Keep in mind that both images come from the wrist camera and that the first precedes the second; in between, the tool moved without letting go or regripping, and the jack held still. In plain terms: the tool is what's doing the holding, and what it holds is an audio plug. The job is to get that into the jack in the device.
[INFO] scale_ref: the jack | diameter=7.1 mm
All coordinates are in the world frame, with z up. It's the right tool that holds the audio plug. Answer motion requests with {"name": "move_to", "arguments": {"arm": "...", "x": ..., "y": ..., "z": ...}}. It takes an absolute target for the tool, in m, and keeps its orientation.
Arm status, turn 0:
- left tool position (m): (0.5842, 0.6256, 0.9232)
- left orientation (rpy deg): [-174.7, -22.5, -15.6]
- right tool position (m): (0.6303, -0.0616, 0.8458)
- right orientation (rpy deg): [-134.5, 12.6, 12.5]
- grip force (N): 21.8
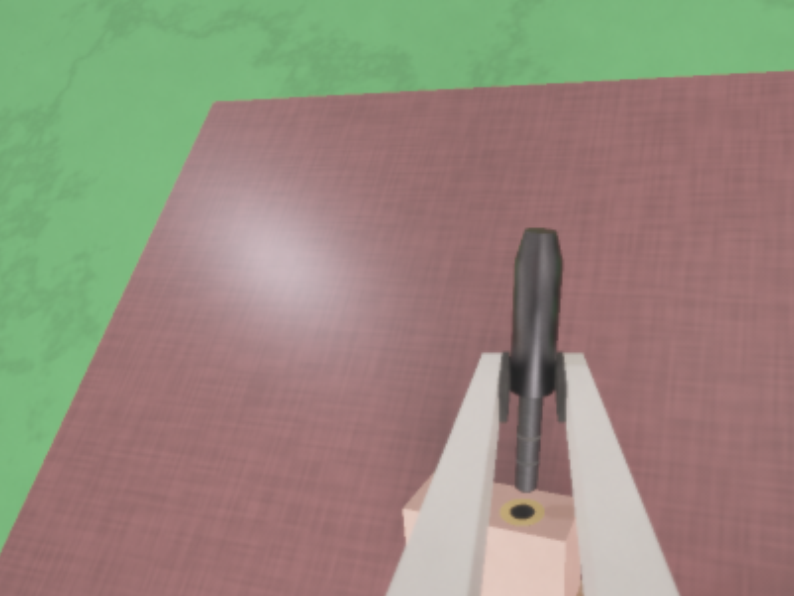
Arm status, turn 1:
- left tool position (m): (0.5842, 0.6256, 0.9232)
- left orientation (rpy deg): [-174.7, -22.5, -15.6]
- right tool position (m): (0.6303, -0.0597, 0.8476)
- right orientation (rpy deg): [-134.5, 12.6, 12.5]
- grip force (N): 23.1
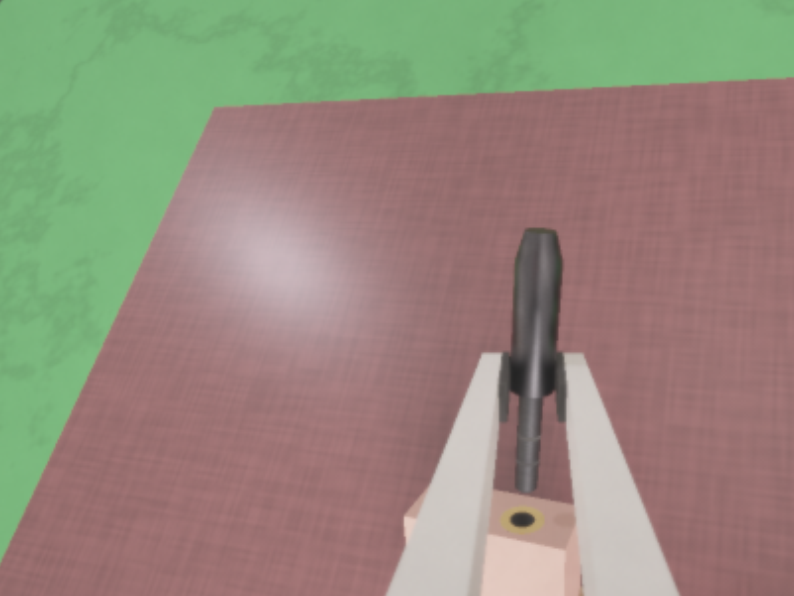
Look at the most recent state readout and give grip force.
23.1 N
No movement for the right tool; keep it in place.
{"name": "move_to", "arguments": {"arm": "right", "x": 0.6303, "y": -0.0597, "z": 0.8476}}
